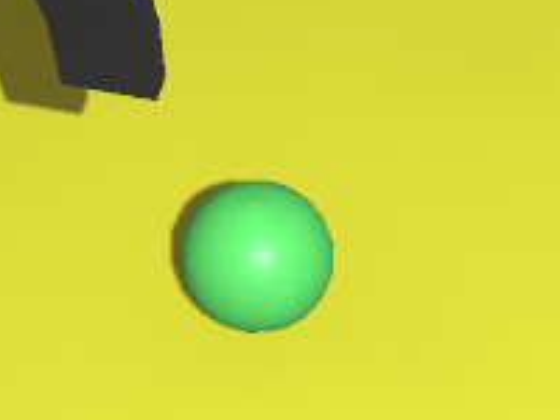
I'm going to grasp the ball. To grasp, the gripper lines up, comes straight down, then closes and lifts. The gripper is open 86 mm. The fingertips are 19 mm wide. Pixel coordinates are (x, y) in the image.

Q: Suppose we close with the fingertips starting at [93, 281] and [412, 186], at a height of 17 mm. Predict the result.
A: It's held firmly, and lifts cleanly.
